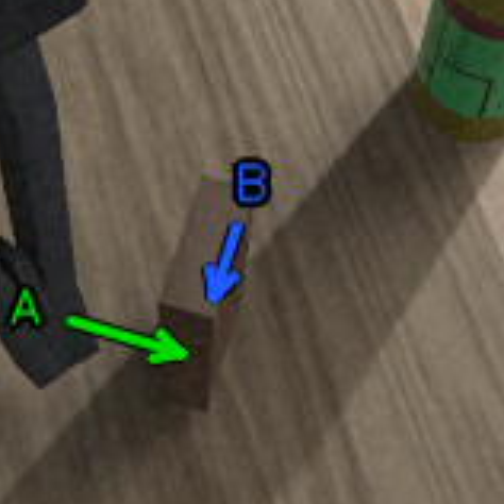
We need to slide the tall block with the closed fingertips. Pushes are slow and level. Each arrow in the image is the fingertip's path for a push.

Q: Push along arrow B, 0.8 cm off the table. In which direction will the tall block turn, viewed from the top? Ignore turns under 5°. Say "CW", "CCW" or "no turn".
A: no turn
